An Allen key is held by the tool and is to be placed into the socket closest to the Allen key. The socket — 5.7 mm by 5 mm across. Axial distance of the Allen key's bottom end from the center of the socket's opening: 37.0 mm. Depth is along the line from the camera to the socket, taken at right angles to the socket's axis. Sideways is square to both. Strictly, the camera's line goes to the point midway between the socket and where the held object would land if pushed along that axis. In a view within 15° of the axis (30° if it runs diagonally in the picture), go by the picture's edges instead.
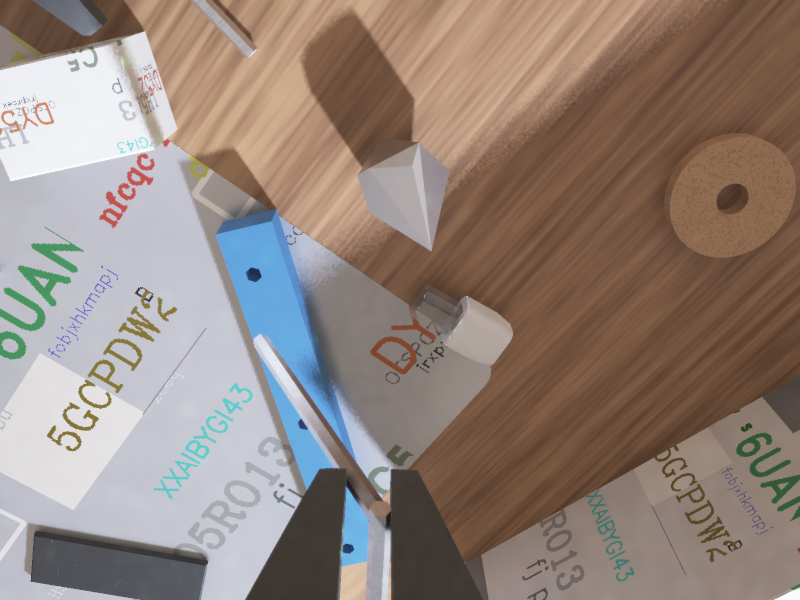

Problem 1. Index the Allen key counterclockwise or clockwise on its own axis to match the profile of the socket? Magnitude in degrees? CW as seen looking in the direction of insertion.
15 deg counterclockwise

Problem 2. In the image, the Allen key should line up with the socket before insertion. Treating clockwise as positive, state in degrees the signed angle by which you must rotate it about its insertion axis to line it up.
-15°

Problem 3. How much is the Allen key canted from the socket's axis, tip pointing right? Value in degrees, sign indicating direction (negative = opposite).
-26

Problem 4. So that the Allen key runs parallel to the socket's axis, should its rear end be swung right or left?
Left

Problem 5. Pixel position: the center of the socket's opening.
(253, 274)

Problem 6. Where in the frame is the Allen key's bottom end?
(260, 340)

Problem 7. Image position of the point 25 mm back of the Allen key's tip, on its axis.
(289, 383)

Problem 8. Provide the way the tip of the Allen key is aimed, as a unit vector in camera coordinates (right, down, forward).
[-0.46, -0.43, 0.78]

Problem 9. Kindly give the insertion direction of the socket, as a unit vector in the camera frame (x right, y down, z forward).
[-0.02, -0.41, 0.91]

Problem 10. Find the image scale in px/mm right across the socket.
3.0

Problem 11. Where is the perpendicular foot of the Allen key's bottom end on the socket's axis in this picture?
(234, 322)

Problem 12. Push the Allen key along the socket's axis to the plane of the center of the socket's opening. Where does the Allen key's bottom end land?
(275, 290)

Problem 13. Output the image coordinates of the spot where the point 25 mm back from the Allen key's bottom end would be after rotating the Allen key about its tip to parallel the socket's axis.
(247, 383)
